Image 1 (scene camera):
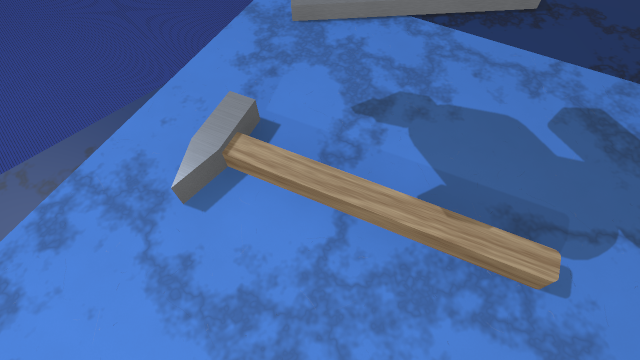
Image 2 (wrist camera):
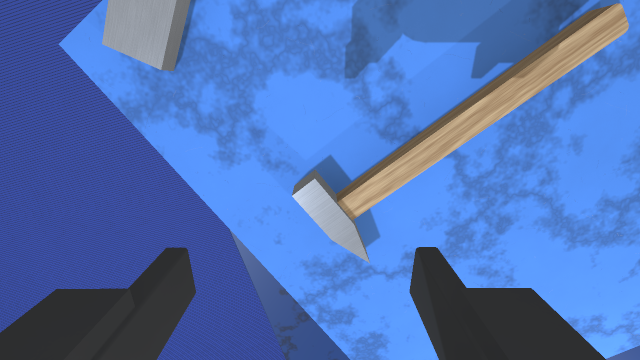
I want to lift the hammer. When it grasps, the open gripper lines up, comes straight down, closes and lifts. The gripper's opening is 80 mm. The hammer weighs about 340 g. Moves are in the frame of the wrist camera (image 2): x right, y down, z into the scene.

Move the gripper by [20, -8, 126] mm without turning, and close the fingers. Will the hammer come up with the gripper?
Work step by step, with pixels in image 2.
Open fingertips: [288, 209] and [383, 209]
Their height above the table: 10 mm
Way in: clear.
The fingers overlap it by 13 mm from their tips.
Width at the pads: 41 mm
Once gripped, the pads press on it about 10° from head-on.
Weight: about 340 g
Center of mass: [348, 201], 12 mm horizontally from the middle of where it's gripped
The pads can hold that.
Answer: Yes.

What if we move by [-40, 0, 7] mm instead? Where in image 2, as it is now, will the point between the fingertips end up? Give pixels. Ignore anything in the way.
[202, 263]

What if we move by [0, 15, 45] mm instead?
[308, 269]

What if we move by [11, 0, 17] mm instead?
[330, 255]

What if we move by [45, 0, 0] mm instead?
[425, 269]
